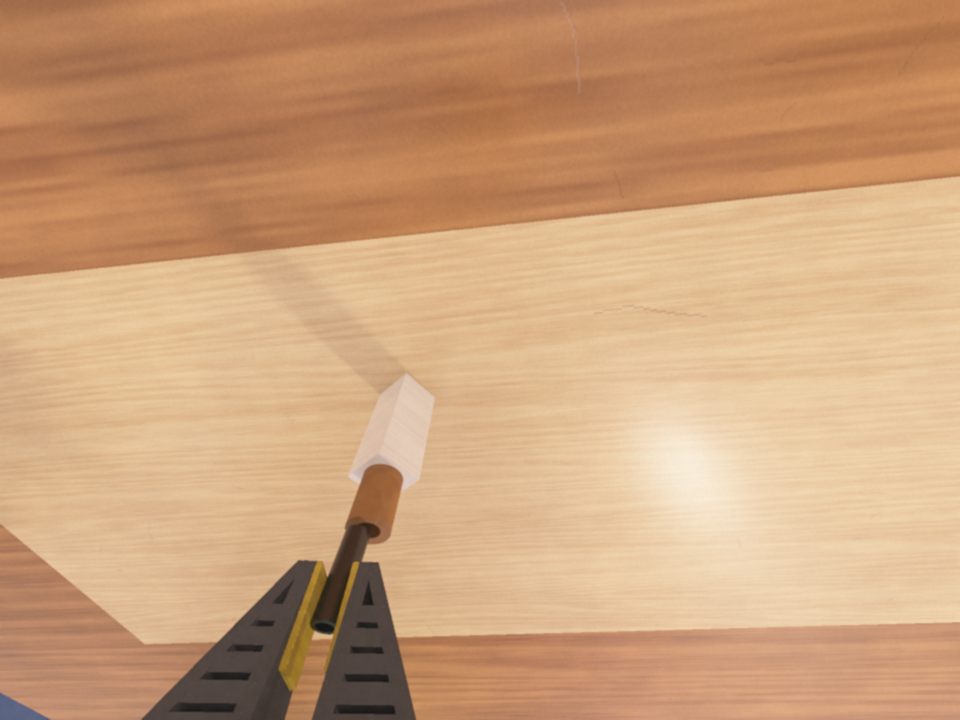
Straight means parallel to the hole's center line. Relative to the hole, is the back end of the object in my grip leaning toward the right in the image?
No
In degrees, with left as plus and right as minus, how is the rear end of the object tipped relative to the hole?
+2°
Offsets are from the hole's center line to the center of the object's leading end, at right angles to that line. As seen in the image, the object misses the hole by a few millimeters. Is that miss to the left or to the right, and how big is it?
To the left, 2 mm
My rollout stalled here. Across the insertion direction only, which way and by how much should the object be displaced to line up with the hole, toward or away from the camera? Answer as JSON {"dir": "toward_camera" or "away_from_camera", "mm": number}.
{"dir": "away_from_camera", "mm": 1}
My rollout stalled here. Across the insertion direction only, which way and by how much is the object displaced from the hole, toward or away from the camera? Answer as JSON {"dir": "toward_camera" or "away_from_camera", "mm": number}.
{"dir": "toward_camera", "mm": 1}
